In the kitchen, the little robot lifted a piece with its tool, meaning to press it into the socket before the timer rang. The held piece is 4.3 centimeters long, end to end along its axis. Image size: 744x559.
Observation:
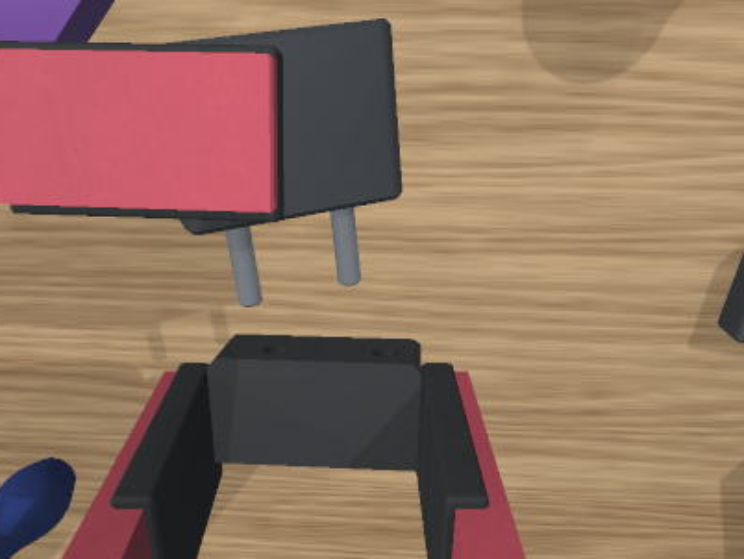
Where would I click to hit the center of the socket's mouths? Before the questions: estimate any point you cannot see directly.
[330, 351]
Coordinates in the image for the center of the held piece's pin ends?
[301, 293]
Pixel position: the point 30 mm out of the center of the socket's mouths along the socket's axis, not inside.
[329, 168]
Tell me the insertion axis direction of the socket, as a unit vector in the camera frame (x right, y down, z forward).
[-0.01, 0.92, 0.39]
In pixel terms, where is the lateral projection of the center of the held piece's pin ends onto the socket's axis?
[330, 309]
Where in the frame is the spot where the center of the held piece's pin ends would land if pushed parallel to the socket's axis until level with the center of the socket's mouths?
[302, 332]
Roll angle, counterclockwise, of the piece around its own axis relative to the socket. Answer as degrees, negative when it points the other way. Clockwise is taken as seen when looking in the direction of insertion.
24
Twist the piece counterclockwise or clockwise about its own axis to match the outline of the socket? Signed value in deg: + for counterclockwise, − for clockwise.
-24
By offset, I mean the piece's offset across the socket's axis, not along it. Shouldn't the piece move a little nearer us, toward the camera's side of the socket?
Yes
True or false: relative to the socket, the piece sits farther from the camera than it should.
True
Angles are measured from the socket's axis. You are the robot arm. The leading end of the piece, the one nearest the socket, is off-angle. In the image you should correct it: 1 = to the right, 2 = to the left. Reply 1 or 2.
2
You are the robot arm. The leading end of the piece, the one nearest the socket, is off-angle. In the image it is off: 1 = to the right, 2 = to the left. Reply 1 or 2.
1
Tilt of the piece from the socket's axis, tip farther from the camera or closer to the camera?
farther
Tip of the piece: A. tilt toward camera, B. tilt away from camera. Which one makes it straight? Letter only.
A
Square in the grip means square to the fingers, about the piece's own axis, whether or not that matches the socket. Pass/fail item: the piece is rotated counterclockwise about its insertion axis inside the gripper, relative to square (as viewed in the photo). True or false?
True
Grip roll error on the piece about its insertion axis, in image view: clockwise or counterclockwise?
counterclockwise
